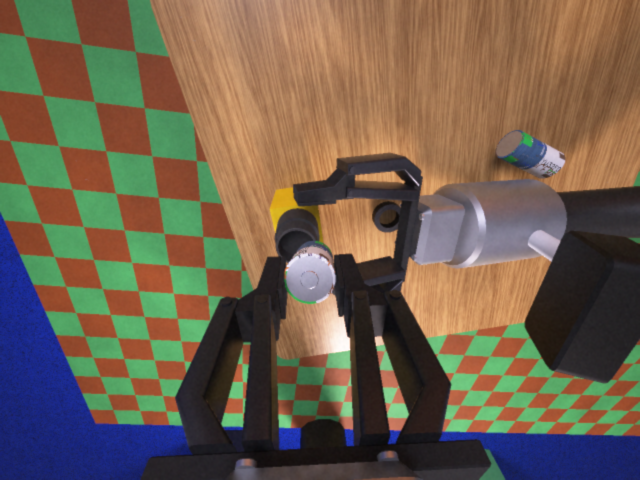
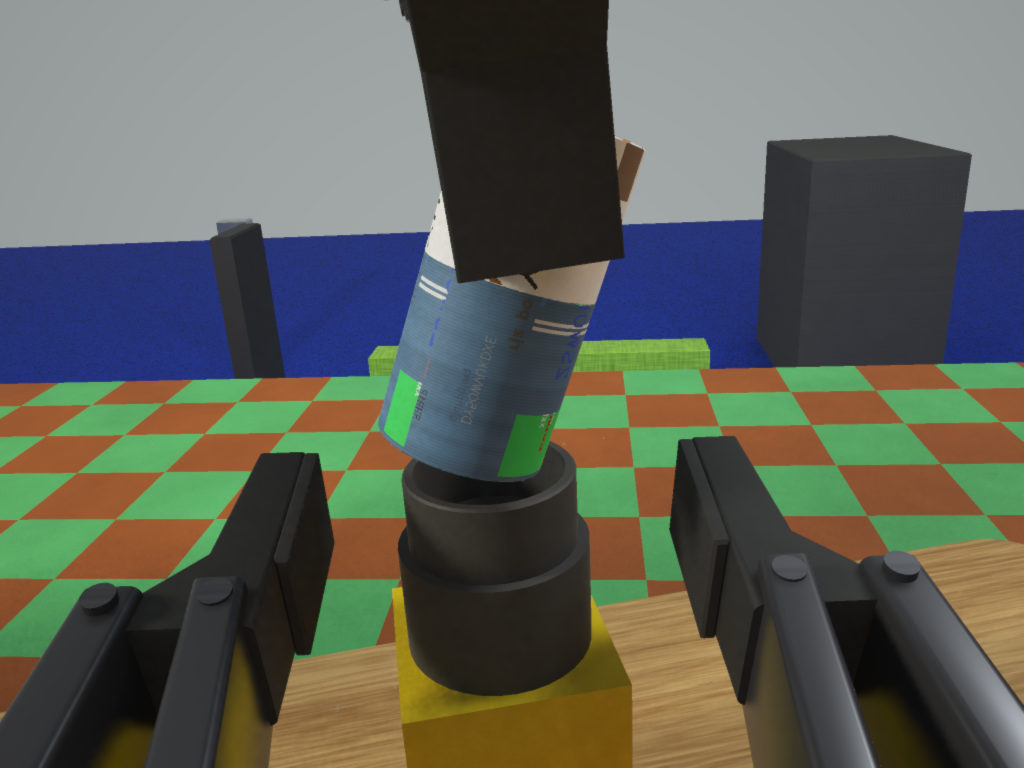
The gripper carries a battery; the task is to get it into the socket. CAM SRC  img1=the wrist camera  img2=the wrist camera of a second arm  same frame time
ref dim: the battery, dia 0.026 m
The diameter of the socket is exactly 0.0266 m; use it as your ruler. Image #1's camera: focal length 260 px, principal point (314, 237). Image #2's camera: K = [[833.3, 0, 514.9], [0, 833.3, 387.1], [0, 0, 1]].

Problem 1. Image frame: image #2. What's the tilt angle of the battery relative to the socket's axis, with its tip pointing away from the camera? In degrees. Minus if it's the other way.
-4
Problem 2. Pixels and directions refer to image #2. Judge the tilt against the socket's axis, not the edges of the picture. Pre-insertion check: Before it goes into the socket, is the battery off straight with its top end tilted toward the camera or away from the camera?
Its top end is tilted 4° away from the camera.
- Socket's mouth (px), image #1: (296, 247)
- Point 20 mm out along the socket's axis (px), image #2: (481, 358)
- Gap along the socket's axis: 10 mm
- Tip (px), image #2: (459, 444)
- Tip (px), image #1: (314, 259)
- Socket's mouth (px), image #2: (488, 467)
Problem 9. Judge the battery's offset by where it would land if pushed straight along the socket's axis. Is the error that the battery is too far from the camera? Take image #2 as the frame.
No
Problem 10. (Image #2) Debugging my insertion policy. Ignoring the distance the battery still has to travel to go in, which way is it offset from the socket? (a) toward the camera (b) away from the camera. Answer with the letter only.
a
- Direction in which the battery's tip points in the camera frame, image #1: [0.05, -0.11, 0.99]
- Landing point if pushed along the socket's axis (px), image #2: (464, 503)
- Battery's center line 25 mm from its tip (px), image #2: (506, 291)
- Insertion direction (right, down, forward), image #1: [-0.04, -0.45, 0.89]
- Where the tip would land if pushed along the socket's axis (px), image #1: (313, 251)
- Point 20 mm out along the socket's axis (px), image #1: (295, 262)
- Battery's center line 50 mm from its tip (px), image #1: (309, 279)
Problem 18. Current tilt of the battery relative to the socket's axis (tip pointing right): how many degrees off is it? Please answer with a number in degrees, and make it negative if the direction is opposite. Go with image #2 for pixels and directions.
-20
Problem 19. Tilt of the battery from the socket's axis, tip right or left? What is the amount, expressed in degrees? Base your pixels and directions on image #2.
Left, 20°
